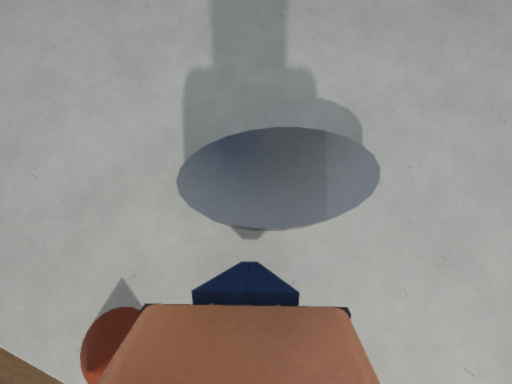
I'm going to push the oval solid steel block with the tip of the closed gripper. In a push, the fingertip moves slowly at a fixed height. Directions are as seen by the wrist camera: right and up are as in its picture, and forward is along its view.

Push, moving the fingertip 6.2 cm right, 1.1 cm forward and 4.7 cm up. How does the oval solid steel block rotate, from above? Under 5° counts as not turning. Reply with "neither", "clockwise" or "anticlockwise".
anticlockwise

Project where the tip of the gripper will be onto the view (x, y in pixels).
(328, 202)

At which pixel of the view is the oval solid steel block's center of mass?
(276, 180)
